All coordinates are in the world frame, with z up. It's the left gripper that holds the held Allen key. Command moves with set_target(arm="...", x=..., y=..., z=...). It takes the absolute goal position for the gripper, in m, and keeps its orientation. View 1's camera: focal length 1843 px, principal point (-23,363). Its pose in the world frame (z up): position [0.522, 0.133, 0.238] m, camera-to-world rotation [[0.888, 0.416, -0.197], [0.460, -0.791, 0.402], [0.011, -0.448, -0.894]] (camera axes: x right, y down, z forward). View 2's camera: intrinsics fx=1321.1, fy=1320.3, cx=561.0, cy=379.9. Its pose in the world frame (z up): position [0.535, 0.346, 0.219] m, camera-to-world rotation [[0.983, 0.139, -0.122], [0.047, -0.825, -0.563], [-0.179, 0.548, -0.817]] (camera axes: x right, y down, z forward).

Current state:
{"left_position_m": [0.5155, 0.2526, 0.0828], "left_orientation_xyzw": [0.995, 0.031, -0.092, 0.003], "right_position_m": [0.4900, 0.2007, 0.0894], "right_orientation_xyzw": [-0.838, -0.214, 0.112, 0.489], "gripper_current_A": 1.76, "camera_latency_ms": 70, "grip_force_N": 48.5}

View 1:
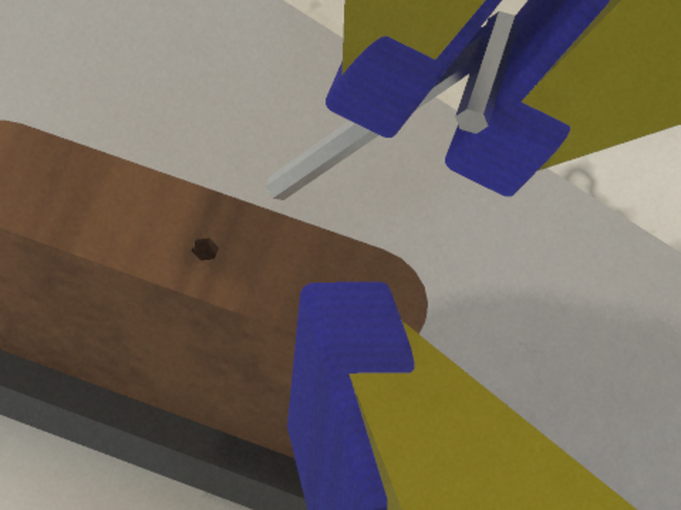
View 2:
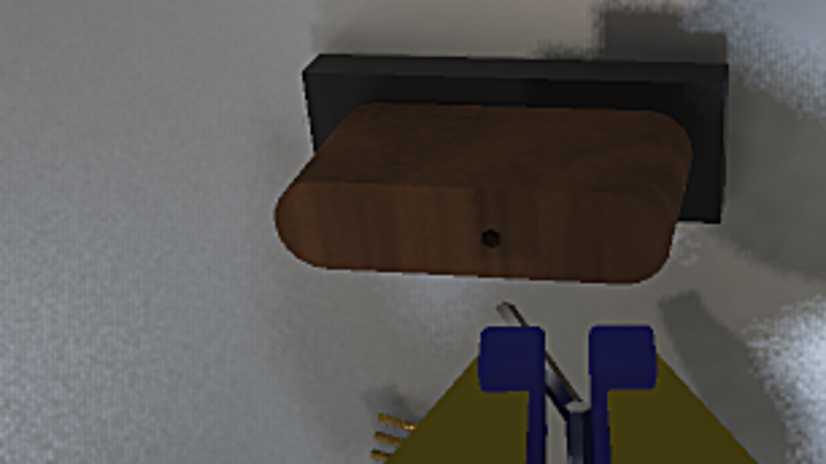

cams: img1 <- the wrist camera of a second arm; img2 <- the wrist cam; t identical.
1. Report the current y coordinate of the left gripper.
0.2526 m
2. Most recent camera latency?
70 ms
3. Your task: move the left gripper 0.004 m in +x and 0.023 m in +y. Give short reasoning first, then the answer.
Now at [0.5155, 0.2526, 0.0828]
Move by [0.0040, 0.0230, 0.0000]
x: 0.5155 + 0.0040 = 0.5195
y: 0.2526 + 0.0230 = 0.2756
z: 0.0828 + 0.0000 = 0.0828
Answer: set_target(arm="left", x=0.5195, y=0.2756, z=0.0828)
